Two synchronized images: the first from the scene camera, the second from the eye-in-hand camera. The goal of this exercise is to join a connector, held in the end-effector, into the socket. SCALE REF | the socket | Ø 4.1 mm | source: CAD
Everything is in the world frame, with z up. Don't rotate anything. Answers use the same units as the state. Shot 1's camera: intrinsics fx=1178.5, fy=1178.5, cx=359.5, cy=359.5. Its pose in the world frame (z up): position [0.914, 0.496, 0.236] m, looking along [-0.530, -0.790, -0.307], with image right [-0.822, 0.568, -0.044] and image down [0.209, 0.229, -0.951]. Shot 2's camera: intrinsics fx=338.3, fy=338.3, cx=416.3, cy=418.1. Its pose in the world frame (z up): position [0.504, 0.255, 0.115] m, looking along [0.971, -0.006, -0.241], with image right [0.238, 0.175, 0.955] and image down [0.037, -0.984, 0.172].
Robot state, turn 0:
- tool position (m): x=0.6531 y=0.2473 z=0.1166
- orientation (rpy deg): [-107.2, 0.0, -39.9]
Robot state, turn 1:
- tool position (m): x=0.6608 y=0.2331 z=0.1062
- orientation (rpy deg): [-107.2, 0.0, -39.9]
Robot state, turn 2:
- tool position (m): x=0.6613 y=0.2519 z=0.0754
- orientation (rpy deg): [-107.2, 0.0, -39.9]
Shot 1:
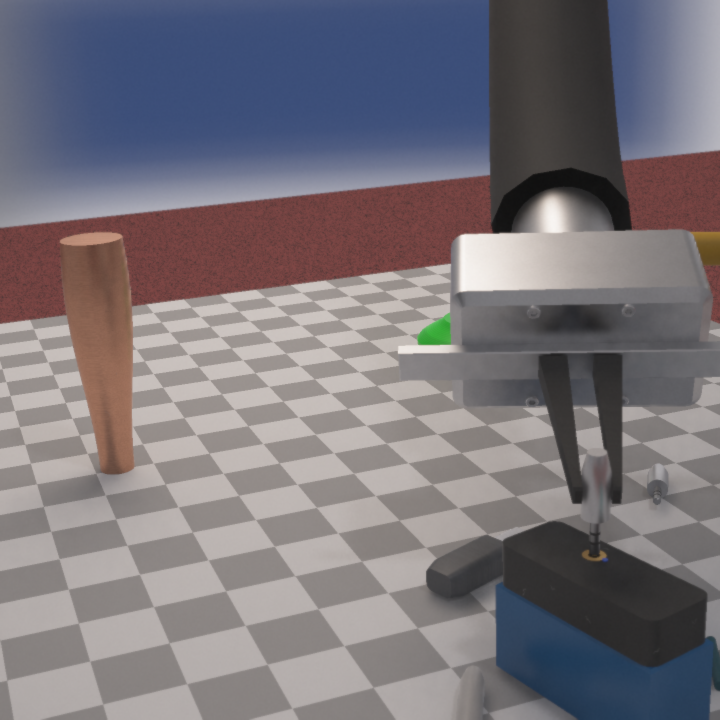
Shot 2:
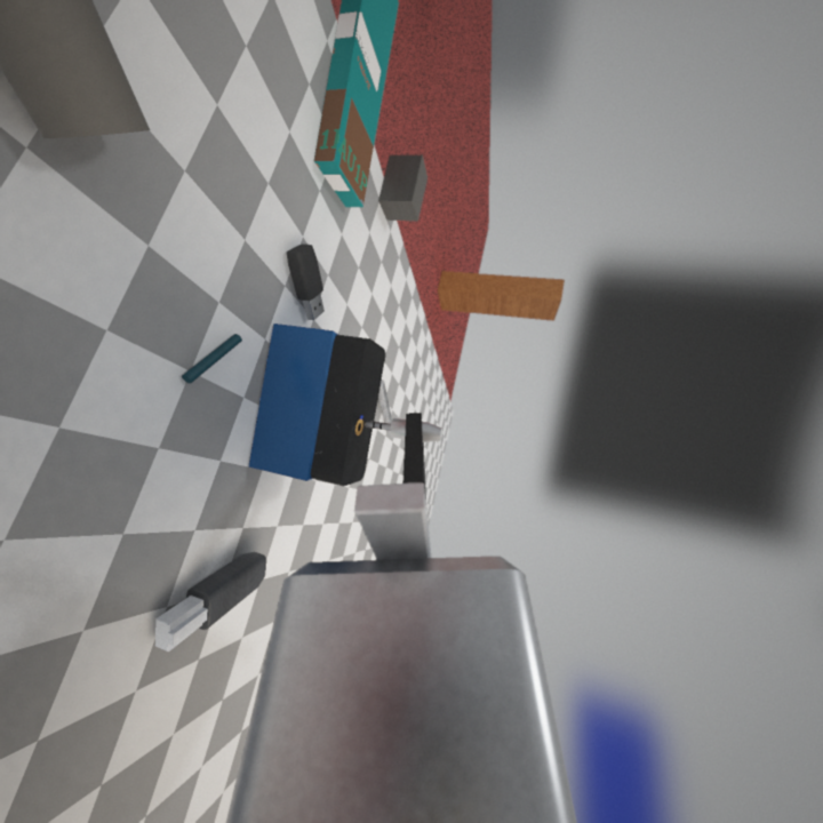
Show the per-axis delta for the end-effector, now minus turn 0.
x=0.0082 y=0.0046 z=-0.0412

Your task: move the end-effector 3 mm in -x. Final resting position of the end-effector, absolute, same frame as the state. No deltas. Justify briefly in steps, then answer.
Now at x=0.6613 y=0.2519 z=0.0754
Move by x=-0.0030 y=0.0000 z=0.0000
x: 0.6613 - 0.0030 = 0.6583
y: 0.2519 + 0.0000 = 0.2519
z: 0.0754 + 0.0000 = 0.0754
=> x=0.6583 y=0.2519 z=0.0754
